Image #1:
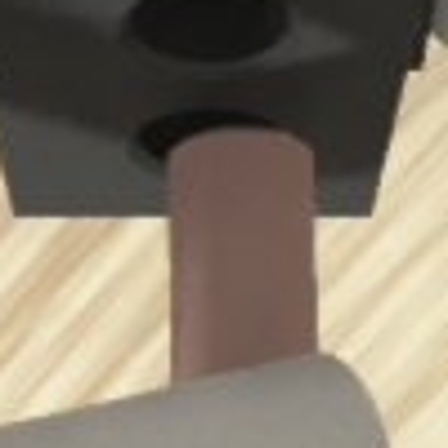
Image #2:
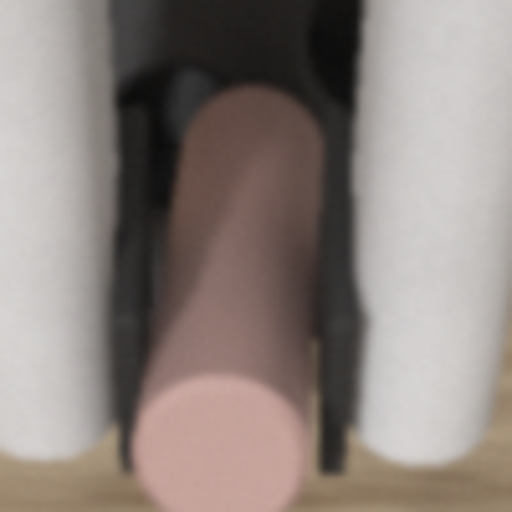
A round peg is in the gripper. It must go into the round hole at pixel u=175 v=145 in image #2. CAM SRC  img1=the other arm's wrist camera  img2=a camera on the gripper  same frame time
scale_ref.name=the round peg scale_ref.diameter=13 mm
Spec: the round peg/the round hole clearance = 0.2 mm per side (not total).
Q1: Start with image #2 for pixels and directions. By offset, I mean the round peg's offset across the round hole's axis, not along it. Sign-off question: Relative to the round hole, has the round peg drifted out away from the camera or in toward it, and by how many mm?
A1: In toward the camera, 1 mm

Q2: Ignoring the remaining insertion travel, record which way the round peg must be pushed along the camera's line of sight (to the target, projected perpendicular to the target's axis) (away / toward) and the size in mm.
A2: Away, 1 mm

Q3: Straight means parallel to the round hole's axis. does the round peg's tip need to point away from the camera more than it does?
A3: yes

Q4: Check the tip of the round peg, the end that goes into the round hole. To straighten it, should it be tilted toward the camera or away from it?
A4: Away from it

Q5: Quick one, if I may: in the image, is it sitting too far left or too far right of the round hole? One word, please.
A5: right

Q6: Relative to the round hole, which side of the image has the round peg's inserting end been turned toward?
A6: Right

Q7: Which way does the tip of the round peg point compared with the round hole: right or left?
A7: Right
